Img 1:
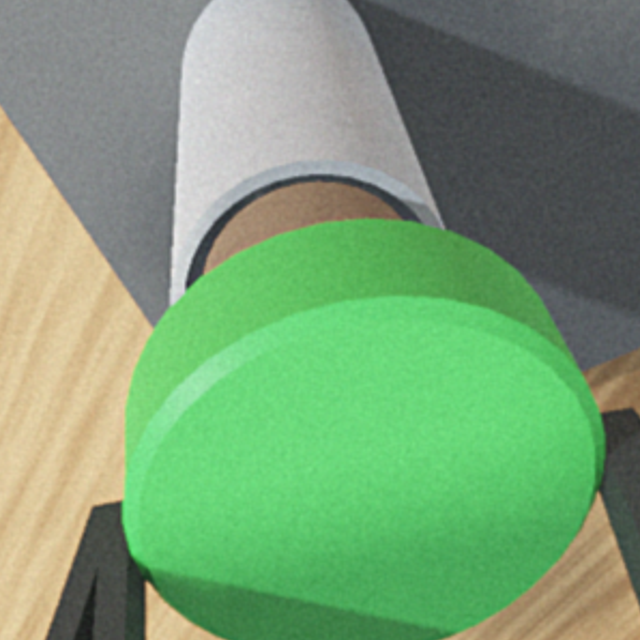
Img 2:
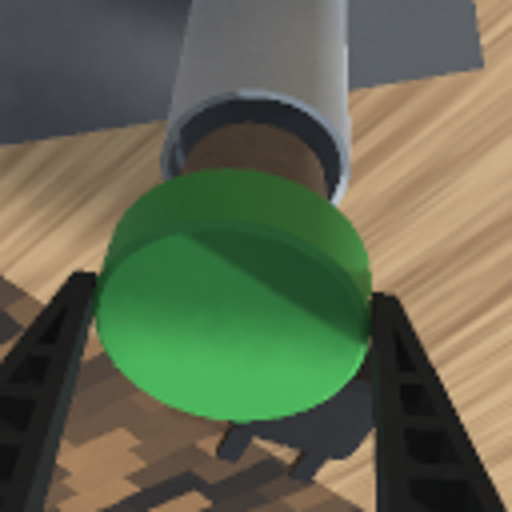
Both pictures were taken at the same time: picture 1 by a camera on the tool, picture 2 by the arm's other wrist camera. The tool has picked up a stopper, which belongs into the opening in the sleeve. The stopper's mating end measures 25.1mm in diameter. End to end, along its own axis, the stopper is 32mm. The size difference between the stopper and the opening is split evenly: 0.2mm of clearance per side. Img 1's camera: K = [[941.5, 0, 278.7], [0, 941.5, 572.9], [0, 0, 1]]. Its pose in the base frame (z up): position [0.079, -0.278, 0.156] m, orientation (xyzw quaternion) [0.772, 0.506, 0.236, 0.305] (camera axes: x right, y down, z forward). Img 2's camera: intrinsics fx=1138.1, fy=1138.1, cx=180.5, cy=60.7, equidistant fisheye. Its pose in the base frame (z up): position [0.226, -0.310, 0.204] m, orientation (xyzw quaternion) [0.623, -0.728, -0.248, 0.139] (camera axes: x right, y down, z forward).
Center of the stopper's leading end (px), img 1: [312, 290]
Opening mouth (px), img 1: [314, 304]
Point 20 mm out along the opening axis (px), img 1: [333, 426]
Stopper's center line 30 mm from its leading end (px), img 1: [363, 501]
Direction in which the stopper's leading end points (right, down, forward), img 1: [-0.10, -0.73, 0.68]
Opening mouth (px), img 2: [254, 169]
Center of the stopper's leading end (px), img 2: [253, 182]
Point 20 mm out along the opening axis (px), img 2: [246, 261]
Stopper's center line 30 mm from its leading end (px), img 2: [230, 321]
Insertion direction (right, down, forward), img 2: [0.11, -0.54, 0.84]
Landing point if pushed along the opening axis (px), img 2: [253, 179]
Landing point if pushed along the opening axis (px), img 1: [311, 286]
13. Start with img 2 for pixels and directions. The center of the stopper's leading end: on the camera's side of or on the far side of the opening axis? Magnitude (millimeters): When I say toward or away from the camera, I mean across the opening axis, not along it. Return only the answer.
Far side, 1.9 mm
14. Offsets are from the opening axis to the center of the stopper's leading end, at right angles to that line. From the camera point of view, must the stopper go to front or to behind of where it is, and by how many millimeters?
To front, 1.9 mm
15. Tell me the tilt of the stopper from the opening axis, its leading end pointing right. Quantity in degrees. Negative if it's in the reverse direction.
+2
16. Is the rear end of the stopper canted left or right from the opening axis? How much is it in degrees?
Left, 2°
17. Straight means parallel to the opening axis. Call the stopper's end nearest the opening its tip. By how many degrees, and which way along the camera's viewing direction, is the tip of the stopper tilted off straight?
2° away from the camera
